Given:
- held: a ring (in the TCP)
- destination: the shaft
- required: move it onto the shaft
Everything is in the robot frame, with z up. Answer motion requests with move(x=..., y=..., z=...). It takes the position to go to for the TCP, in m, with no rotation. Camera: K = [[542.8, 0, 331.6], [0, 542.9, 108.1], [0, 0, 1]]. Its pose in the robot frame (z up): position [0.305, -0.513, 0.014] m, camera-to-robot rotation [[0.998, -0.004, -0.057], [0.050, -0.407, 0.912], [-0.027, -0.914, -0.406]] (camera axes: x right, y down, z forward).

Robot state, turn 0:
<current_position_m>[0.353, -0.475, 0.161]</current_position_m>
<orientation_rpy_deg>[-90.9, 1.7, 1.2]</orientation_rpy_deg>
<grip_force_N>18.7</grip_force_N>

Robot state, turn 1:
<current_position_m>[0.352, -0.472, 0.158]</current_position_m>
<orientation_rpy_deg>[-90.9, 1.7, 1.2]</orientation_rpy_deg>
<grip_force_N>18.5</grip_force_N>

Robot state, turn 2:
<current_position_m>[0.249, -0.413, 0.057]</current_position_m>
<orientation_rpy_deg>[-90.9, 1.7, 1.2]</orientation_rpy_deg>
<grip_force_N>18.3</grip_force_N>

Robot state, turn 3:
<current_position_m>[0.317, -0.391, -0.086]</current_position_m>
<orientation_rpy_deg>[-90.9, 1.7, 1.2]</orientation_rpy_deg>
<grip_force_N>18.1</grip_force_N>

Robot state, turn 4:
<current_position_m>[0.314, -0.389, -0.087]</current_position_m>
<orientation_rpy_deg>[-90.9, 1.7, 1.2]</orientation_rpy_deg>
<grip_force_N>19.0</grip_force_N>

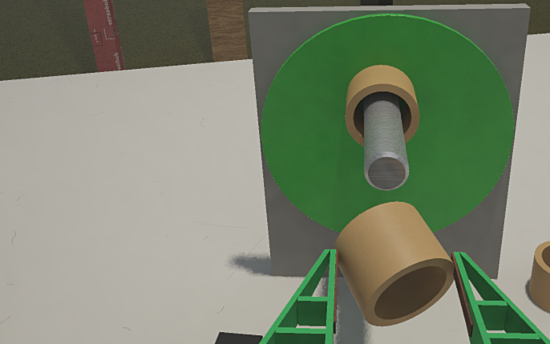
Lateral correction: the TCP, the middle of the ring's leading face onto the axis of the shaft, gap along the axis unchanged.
move(x=0.317, y=-0.389, z=-0.074)
